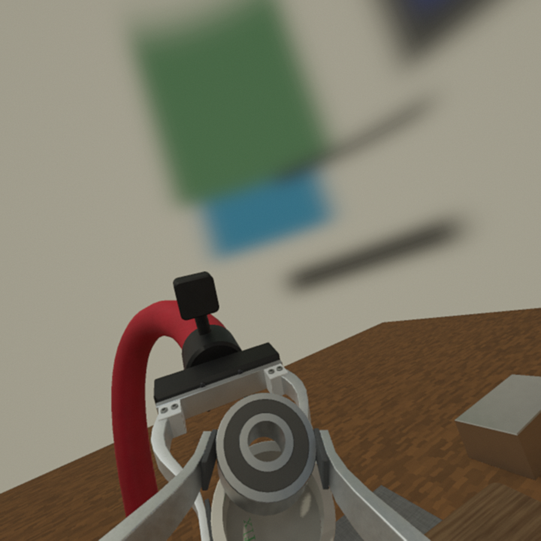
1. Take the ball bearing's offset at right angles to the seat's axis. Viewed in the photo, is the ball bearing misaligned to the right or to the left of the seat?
Left

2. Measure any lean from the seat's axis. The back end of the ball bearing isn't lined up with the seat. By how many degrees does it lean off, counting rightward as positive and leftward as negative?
+5°

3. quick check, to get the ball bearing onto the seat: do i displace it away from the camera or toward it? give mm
toward the camera, 17 mm

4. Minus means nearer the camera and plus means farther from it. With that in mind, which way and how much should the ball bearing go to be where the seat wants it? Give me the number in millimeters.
-17 mm

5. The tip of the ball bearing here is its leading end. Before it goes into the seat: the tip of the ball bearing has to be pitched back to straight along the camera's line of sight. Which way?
Toward the lens

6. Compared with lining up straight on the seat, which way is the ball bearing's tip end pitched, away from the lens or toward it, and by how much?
Away from the lens, 2°
